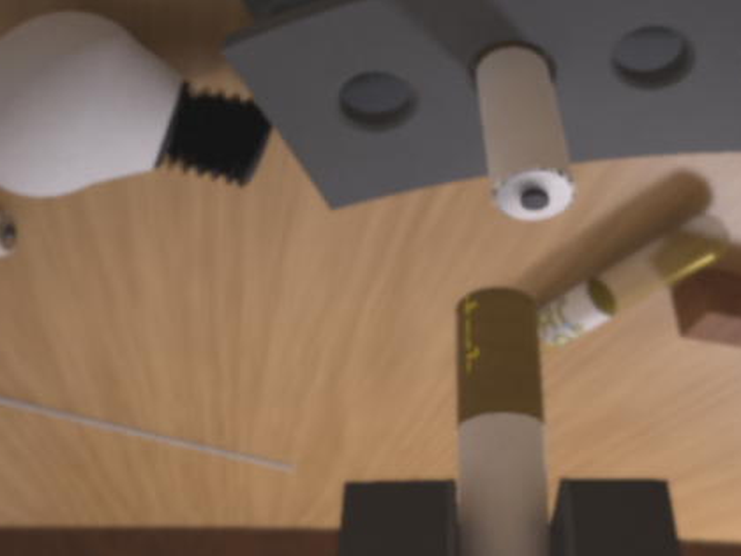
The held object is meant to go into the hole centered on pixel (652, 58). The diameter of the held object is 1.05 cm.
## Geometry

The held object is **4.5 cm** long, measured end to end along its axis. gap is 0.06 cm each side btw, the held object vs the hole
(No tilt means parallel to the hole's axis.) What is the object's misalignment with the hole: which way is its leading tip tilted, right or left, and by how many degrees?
Right, 2 degrees

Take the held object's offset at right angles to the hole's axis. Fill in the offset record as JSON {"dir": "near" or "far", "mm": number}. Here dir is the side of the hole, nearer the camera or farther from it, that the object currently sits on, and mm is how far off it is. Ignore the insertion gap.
{"dir": "far", "mm": 6.1}

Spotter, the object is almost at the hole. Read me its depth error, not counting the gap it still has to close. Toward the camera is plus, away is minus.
-6.1 mm

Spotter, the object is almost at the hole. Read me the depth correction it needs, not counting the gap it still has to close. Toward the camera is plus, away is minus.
+6.1 mm

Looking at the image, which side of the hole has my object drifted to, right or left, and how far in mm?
Left, 28.8 mm
